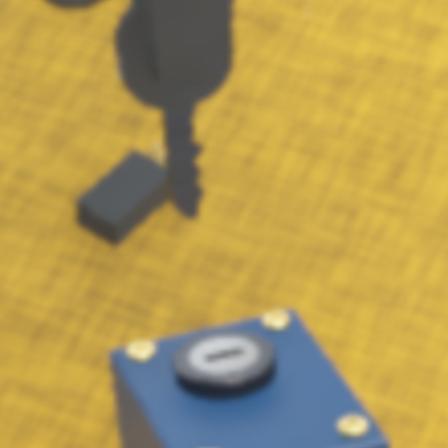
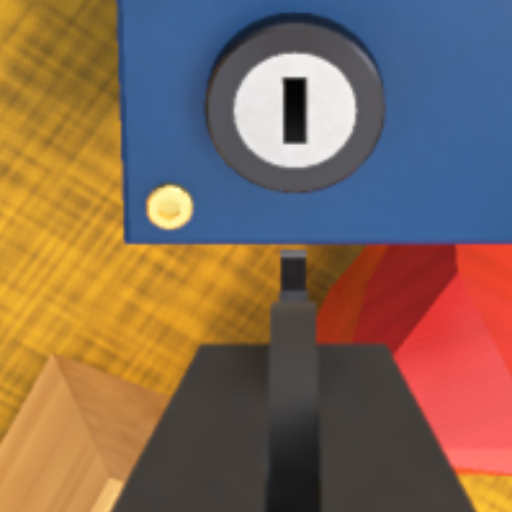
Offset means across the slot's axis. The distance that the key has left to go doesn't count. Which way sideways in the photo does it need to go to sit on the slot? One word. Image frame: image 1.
right
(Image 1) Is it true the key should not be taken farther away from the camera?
No
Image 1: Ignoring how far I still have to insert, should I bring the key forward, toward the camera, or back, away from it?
I should bring it back.
